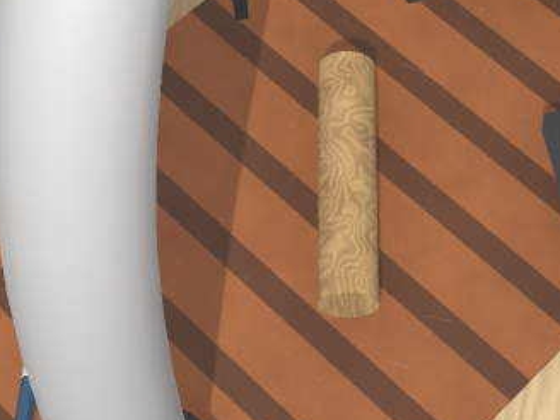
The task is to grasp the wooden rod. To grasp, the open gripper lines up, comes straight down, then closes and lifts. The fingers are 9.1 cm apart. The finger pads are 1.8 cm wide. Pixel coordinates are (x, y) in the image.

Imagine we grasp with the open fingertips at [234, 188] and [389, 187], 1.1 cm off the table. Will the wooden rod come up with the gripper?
Yes
